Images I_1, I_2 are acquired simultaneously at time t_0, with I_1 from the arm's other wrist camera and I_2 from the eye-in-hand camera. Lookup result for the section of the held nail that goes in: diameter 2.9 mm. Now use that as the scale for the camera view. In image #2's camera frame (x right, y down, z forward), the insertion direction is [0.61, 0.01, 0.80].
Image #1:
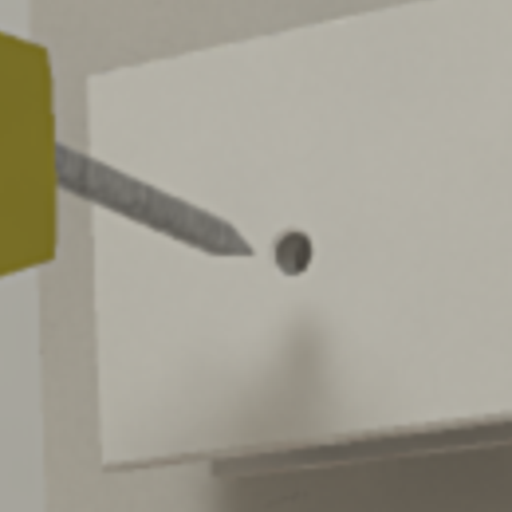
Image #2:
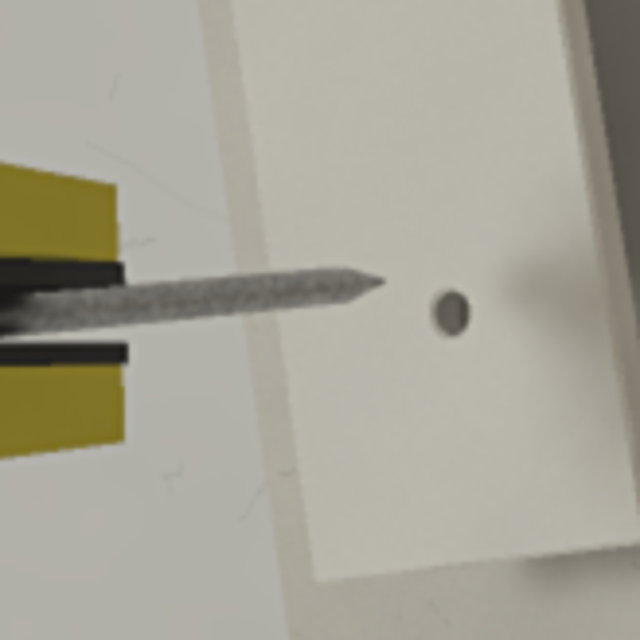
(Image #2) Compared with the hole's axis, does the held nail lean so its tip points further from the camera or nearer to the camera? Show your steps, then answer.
Tip at (384, 281)
30 mm back along its center line: (64, 311)
If it were straight, that would be at (106, 292)
The difference has a component of 46.3 px further from the camera
At about 10.3 px/mm, that's 46.3 / 10.3 = 4.5 mm
Its rear end leans asin(4.5 / 30) = 9° that way, so its tip points nearer to the camera
Answer: nearer
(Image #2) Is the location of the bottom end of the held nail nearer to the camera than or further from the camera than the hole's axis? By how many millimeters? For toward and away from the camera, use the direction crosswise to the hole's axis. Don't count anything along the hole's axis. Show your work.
Image #2: tip at (384, 281), hole at (450, 313)
Image #1: tip at (252, 253), hole at (291, 253)
Let g be the gap along the axis, d the offset away from image #2's camera, and s the offset downward in image #2
s ≈ -2.8 mm
In image #2 it looks 5.0 mm out along the axis: 0.61 g + 0.8 d + 0.01 s = 5.0
In image #1 it looks 0.6 mm across the axis (down is positive): -0.98 d + 0.18 s = 0.6
Solving: g = 9.7 mm, d = -1.1 mm
Answer: nearer, 1.1 mm
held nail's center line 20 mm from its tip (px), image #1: (91, 179)
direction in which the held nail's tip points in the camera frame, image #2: [0.72, -0.04, 0.70]
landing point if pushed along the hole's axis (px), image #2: (459, 278)
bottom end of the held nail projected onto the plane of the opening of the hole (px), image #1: (319, 266)
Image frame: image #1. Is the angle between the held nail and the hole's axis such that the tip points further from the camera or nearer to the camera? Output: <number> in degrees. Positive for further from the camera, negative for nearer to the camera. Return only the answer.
-4
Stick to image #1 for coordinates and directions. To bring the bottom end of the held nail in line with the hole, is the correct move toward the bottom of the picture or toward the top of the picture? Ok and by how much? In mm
up, 0.6 mm
